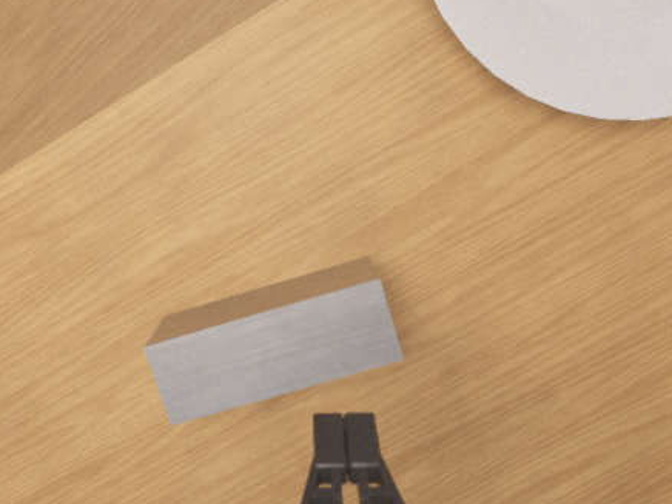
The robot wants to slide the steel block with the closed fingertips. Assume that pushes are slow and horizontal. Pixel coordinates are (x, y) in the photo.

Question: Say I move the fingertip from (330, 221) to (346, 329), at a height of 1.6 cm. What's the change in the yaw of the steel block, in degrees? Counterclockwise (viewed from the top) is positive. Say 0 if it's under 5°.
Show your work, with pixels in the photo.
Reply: In the photo, it goes mostly down.
The center of mass is at (275, 336).
The push's line passes right of the center of mass.
Pushing down, right of the center of mass, turns it clockwise.
Answer: -30
